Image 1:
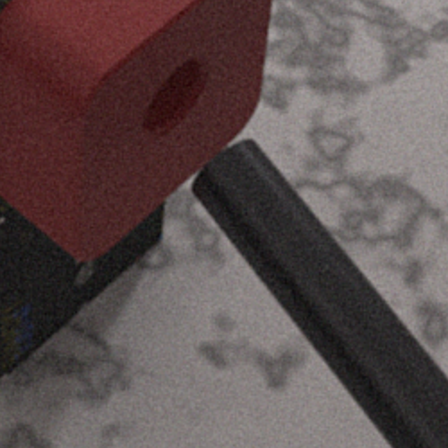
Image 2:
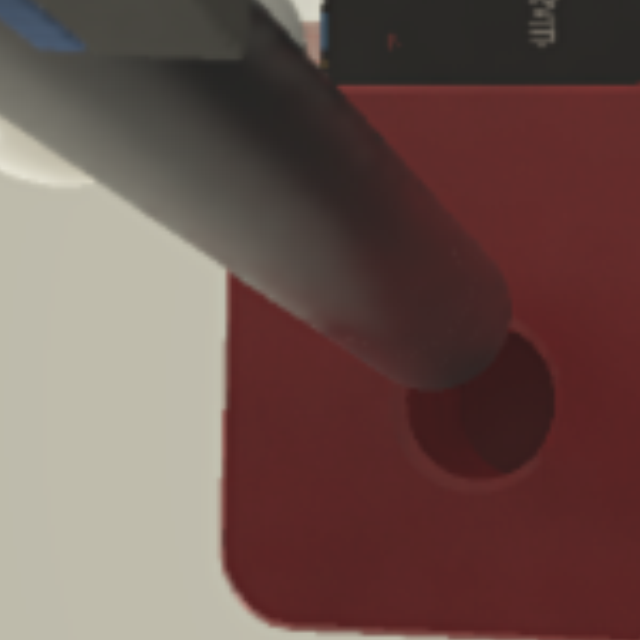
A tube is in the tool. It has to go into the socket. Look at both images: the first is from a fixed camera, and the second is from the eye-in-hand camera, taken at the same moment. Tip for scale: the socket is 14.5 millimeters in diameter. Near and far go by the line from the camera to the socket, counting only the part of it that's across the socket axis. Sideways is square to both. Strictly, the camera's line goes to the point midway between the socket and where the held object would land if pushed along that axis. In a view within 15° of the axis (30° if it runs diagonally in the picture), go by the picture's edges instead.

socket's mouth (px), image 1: (176, 98)
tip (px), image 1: (223, 167)
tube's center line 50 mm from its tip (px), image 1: (414, 406)
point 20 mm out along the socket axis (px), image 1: (266, 167)
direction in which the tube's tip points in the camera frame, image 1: [-0.55, -0.67, 0.49]
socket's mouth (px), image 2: (475, 401)
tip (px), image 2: (432, 311)
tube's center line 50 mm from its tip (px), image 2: (290, 188)
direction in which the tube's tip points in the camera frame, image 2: [0.01, 0.12, 0.99]
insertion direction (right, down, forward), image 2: [0.21, 0.01, 0.98]
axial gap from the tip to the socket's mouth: 12 mm
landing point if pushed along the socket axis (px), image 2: (482, 318)
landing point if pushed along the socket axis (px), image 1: (172, 127)

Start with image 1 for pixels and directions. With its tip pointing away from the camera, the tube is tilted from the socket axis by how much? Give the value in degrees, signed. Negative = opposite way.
0

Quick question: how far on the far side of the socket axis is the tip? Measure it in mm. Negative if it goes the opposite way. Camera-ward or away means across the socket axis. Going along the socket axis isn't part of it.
6

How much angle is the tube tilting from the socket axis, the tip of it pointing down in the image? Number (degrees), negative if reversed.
-13

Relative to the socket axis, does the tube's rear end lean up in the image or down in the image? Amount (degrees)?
down, 13 degrees

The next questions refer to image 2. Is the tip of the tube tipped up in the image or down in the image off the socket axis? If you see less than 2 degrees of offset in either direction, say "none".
down

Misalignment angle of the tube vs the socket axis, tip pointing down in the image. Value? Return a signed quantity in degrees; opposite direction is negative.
7
